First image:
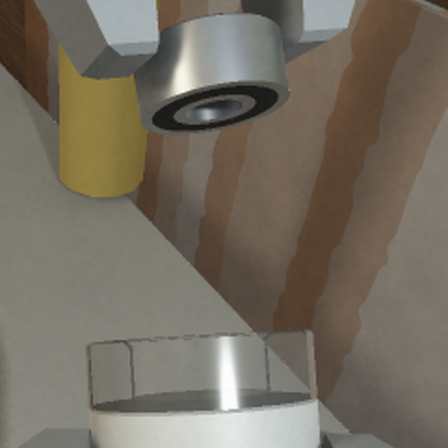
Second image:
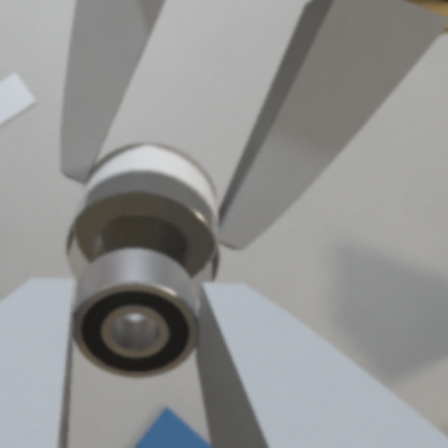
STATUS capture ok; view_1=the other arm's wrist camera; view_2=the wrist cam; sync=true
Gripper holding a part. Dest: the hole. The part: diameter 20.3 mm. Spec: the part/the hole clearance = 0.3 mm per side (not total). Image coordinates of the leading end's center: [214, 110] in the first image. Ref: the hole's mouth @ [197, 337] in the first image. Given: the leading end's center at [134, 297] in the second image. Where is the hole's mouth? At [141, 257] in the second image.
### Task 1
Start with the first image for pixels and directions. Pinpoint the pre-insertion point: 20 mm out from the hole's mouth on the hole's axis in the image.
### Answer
[188, 207]
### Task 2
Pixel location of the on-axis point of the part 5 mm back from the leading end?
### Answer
[209, 74]
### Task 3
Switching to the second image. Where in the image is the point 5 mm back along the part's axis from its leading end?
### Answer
[134, 317]
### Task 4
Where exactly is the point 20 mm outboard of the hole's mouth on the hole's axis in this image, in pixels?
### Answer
[132, 317]
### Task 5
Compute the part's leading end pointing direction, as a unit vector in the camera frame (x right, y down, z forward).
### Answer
[0.09, -0.46, 0.88]
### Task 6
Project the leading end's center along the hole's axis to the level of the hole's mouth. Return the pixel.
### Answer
[148, 205]
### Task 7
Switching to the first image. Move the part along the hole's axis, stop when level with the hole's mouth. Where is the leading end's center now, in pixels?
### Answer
[229, 333]
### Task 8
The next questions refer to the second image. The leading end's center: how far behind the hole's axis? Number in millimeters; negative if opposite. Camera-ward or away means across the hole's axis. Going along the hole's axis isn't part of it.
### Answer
-13.5
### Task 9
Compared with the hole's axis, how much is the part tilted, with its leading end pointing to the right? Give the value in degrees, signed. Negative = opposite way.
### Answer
-5
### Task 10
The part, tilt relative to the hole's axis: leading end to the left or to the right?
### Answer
left
